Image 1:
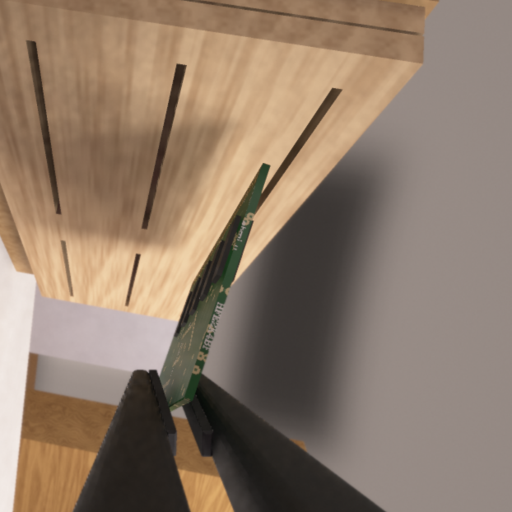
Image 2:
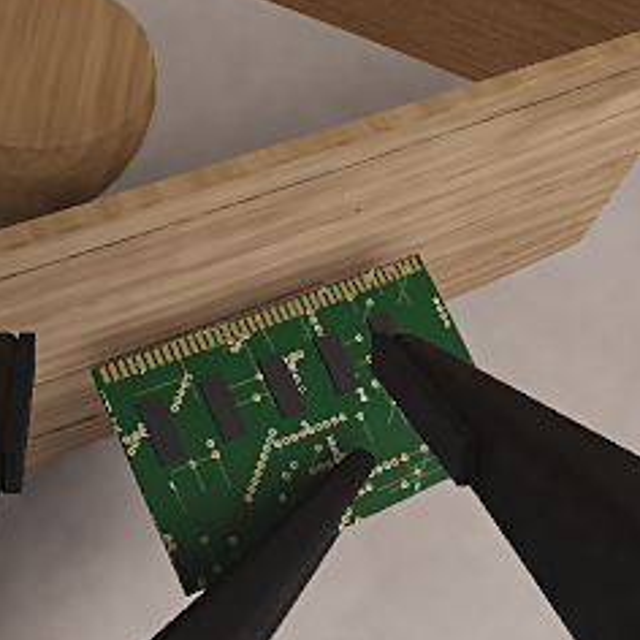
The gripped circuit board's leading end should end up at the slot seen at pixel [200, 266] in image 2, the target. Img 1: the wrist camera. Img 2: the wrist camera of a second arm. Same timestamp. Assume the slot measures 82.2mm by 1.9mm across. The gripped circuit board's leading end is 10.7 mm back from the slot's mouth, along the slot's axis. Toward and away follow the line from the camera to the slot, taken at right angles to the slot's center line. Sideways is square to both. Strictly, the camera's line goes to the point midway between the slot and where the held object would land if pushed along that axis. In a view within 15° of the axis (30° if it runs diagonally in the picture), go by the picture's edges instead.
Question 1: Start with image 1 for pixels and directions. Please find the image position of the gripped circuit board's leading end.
(221, 238)

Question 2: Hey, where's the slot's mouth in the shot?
(269, 188)

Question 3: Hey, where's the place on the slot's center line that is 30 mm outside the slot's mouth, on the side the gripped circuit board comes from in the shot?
(256, 302)

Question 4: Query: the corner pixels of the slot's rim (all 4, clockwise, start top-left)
(328, 93), (339, 94), (235, 242), (229, 241)

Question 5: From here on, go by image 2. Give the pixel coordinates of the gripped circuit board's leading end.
(265, 309)

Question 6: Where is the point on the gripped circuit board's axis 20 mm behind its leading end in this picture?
(305, 392)

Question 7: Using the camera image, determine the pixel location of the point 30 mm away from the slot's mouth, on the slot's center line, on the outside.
(270, 384)

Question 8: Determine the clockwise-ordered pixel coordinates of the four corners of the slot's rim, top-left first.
(25, 322), (355, 209), (352, 215), (24, 327)

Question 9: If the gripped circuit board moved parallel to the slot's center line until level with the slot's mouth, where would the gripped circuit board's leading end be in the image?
(242, 270)

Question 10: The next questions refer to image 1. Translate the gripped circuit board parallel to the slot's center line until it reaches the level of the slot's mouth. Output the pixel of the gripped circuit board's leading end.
(226, 202)

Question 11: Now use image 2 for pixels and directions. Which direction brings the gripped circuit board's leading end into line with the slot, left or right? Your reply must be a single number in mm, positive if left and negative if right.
7.1

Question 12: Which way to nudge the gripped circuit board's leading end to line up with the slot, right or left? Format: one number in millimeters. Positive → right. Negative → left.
-7.1

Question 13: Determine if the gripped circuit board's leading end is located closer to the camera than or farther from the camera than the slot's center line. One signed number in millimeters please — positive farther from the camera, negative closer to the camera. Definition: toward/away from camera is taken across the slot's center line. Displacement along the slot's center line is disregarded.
12.7

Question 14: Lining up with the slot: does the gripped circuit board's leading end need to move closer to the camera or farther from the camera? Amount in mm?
12.7 mm closer

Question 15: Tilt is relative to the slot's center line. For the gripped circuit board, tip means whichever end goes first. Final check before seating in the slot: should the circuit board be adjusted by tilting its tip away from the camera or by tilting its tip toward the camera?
It should be adjusted by tilting its tip 9° away from the camera.

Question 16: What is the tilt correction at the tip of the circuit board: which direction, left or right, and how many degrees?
Left, 6°

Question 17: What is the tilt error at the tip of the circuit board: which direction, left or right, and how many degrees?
Right, 6°

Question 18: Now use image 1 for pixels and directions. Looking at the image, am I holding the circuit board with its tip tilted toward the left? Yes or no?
No

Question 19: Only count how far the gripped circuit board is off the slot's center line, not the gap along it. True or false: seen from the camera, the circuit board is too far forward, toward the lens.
False

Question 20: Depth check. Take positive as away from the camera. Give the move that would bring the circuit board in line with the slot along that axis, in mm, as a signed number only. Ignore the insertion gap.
-10.2
